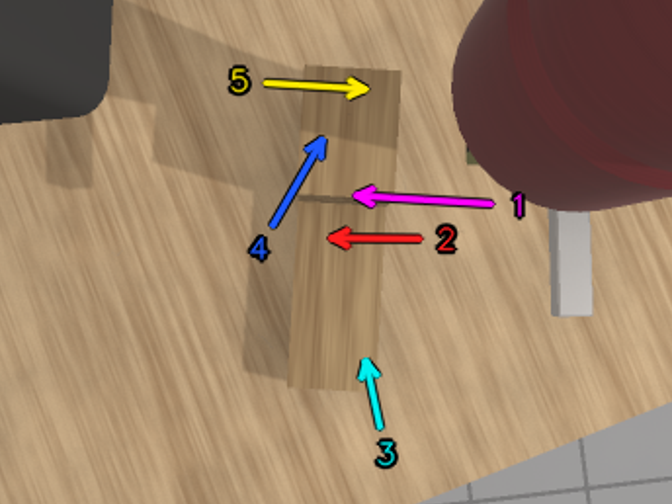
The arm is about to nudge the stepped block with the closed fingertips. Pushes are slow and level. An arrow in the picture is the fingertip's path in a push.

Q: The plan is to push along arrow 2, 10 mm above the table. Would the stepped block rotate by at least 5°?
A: Yes

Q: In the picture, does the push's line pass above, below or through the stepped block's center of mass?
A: Below it

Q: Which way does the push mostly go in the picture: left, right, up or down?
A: left

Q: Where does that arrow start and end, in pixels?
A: From [419, 238] to [331, 238]
